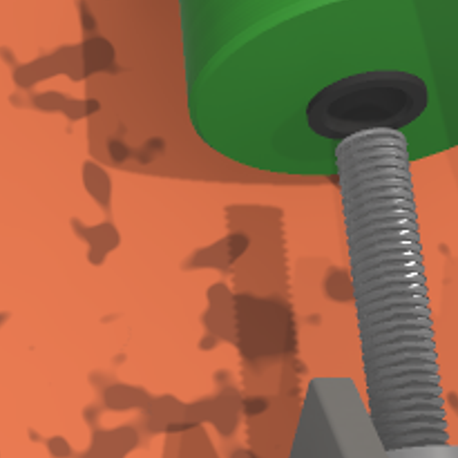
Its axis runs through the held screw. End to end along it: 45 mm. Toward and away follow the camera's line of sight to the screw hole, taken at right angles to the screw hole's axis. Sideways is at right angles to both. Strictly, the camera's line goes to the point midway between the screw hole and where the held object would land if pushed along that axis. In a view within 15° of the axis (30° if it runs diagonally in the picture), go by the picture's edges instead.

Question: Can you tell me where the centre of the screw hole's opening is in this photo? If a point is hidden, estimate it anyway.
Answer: [366, 110]

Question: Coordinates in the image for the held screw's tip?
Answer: [370, 143]

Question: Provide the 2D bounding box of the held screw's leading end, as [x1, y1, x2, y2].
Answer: [335, 126, 404, 160]

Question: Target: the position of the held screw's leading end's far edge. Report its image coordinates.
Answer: [372, 158]

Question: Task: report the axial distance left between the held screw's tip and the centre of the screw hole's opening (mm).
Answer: 5.3

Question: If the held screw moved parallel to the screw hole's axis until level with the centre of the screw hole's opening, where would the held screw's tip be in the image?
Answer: [364, 105]

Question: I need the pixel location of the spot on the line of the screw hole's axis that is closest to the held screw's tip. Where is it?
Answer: [372, 149]

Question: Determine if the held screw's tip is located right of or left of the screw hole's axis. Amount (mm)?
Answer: 0.2 mm left

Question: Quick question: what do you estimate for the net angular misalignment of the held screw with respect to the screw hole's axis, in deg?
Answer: 0.0
